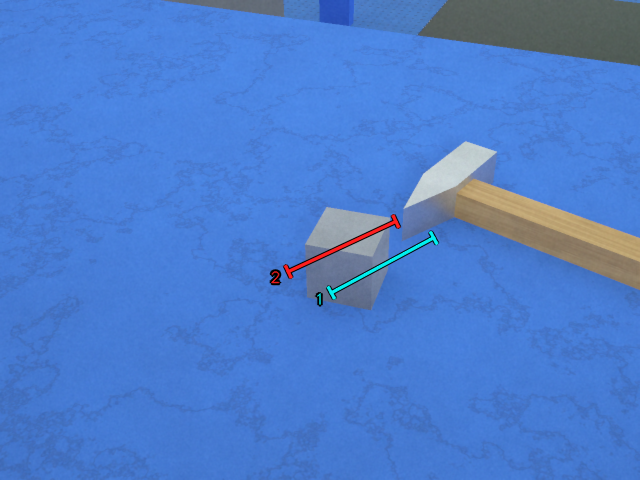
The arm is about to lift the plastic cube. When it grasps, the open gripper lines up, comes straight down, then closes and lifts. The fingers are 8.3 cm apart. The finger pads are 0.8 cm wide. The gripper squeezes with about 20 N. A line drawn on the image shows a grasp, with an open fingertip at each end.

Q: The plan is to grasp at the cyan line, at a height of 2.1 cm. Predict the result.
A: It slips out as the fingers close.
